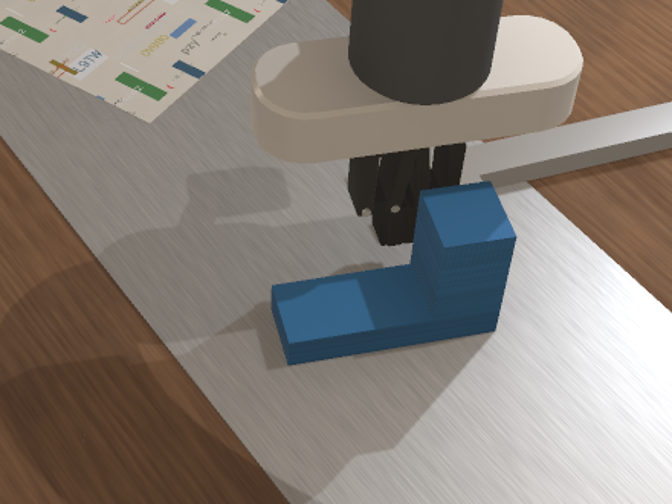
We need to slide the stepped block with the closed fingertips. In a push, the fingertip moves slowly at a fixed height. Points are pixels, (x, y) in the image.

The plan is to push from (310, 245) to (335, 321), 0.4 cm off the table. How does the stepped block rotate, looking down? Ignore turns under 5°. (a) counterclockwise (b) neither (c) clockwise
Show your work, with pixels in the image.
In the image, it goes mostly down.
The center of mass is at (421, 280). Projected to the push's height, it's at (417, 309).
The push's line passes left of the center of mass.
Pushing down, left of the center of mass, turns it counterclockwise.
Answer: a
